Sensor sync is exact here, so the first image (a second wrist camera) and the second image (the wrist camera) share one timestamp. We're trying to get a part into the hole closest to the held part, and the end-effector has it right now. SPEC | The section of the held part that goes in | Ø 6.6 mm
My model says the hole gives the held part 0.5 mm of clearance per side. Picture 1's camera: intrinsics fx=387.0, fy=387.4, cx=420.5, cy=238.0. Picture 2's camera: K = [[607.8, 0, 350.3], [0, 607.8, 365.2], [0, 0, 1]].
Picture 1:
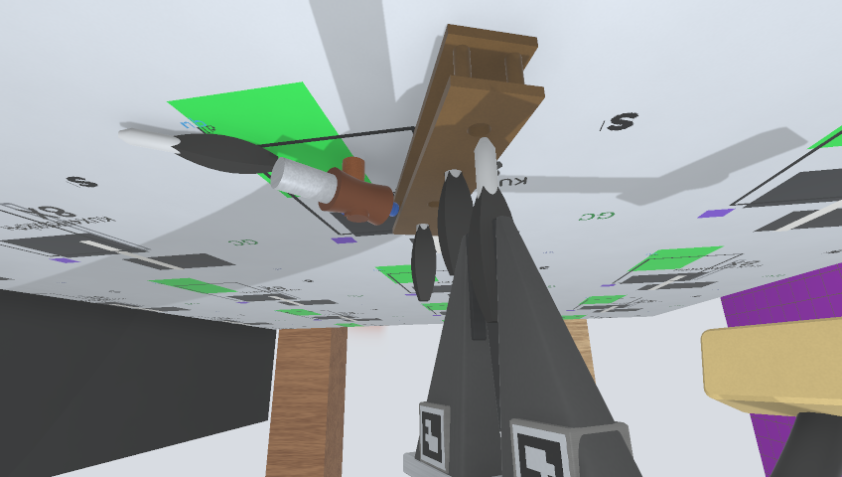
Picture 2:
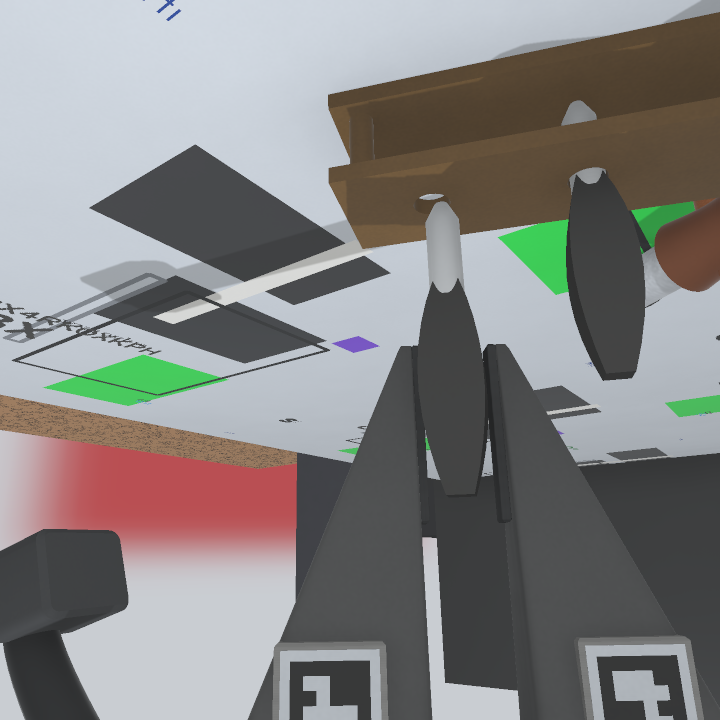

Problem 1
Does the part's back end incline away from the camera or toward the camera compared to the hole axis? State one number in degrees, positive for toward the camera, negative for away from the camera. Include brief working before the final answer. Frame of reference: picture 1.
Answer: If it were straight, the part would be seen about 58° from end-on
It's seen about 58° from end-on
Its back end leans 58 - 58 = 0°
Answer: 0
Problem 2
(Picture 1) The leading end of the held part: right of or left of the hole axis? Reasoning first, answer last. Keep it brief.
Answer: Tip at (483, 139), hole at (479, 130)
Gap along the axis ≈ 2.0 mm
Pushed straight in, it lands at (483, 134)
Its miss has a component of 4.1 px right
Scale that way ≈ 3.18 px/mm
Offset = 4.1 / 3.18 = 1.3 mm
Answer: Right
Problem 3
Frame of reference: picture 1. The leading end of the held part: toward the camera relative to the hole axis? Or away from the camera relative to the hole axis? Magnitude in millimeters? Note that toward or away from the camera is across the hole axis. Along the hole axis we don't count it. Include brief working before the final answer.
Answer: Picture 1: tip at (483, 139), hole at (479, 130)
Picture 2: tip at (440, 205), hole at (431, 204)
Let g be the gap along the axis, d the offset away from picture 1's camera, and s the offset to the right in picture 1
s ≈ 1.3 mm
In picture 1 it looks 3.1 mm out along the axis: 0.84 g + 0.54 d = 3.1
In picture 2 it looks 1.8 mm across the axis (right is positive): 0.89 d - 0.46 s = 1.8
Solving: g = 2.0 mm, d = 2.7 mm
Answer: Away, 2.7 mm
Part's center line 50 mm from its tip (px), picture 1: (495, 295)
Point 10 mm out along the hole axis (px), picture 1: (481, 158)
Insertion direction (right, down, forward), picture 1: [-0.02, -0.95, 0.31]
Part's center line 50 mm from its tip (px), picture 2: (458, 452)
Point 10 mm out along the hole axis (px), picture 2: (434, 247)
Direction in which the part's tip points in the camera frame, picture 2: [-0.02, -0.95, 0.31]
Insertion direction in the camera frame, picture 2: [-0.02, -0.95, 0.31]
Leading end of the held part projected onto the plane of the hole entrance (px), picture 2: (440, 196)
